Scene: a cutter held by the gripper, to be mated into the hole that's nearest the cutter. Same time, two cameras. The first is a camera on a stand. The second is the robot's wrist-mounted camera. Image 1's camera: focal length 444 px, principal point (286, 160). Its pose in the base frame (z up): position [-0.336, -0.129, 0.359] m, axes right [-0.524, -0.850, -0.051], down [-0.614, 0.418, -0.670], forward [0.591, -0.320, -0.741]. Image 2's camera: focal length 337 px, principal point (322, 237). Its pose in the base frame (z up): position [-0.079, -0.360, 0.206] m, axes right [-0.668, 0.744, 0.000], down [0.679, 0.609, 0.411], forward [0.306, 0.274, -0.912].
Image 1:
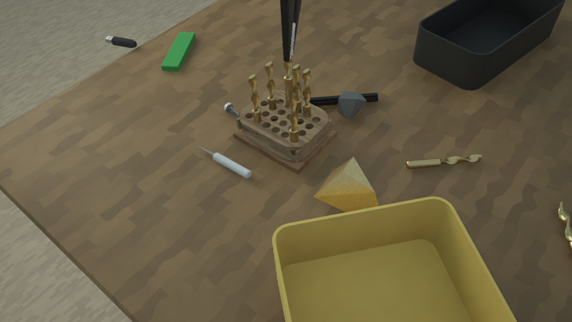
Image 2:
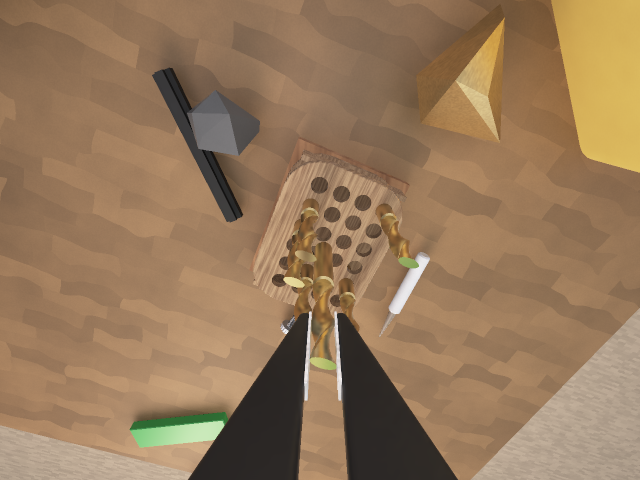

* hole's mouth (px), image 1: (290, 116)
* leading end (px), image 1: (290, 103)
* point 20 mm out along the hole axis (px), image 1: (289, 102)
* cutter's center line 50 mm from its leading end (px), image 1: (287, 64)
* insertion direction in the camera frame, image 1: [0.05, 0.67, 0.74]
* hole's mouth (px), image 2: (323, 234)
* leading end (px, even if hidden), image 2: (323, 249)
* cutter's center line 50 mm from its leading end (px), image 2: (323, 307)
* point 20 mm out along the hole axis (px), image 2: (323, 250)
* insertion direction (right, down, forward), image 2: [0.00, -0.41, 0.91]
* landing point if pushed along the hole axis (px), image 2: (323, 234)
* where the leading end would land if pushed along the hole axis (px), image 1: (290, 116)
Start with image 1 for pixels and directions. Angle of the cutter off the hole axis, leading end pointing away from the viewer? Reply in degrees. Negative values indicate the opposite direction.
0.0
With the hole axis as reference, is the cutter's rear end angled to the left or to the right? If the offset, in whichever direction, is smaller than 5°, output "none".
none
